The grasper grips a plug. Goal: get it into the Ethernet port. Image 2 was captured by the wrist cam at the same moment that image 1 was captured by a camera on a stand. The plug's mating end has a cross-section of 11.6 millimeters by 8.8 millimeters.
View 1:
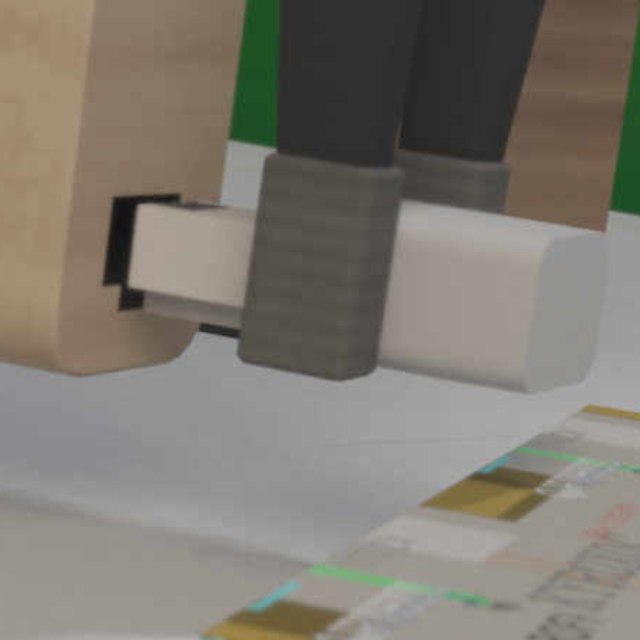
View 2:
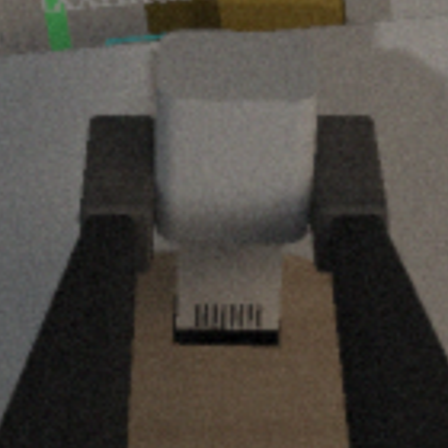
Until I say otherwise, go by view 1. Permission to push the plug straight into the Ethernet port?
Yes. It's lined up and straight, so slide it straight in.
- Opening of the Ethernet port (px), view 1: [142, 239]
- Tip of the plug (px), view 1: [163, 242]
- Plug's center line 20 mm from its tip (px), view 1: [391, 281]
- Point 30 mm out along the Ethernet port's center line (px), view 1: [487, 298]
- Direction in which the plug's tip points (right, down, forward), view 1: [-0.86, -0.18, 0.48]
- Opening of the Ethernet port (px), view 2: [226, 320]
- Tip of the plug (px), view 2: [227, 307]
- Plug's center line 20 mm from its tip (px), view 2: [232, 171]
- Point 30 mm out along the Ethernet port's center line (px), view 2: [236, 113]
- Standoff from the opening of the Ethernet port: 2.0 mm
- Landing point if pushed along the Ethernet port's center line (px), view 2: [226, 320]
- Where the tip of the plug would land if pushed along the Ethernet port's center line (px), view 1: [142, 239]
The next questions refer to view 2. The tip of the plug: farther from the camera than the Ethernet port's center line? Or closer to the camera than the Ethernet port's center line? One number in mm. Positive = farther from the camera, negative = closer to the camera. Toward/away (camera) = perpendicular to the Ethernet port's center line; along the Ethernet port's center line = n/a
0.0
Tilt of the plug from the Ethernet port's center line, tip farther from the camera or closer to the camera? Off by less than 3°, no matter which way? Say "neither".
neither
